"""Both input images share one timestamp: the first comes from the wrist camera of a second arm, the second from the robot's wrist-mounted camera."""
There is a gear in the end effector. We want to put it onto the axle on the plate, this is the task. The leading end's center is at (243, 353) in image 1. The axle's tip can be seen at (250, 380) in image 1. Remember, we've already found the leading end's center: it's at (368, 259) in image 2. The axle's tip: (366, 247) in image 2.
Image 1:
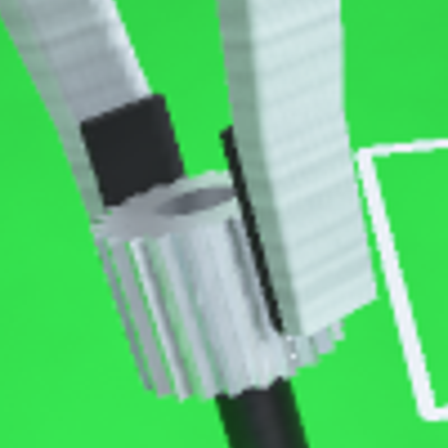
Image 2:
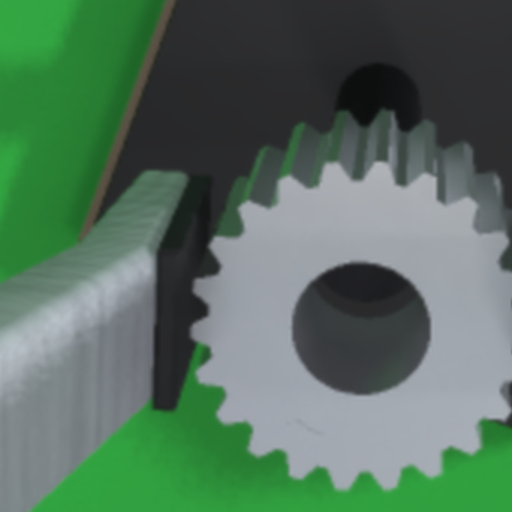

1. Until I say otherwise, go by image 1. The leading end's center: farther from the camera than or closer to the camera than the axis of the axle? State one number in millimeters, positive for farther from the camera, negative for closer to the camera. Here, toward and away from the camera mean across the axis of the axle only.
-0.2
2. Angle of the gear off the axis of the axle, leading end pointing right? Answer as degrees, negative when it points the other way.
0
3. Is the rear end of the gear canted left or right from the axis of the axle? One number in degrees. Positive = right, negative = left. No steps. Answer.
0
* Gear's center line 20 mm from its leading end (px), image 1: (200, 207)
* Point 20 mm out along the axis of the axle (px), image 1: (208, 237)
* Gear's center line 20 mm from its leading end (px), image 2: (361, 325)
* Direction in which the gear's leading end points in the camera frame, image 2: [0.04, -0.22, 0.97]
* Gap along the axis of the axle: 4.0 mm
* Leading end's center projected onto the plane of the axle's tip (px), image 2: (369, 247)
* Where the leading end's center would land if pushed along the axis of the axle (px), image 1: (251, 381)
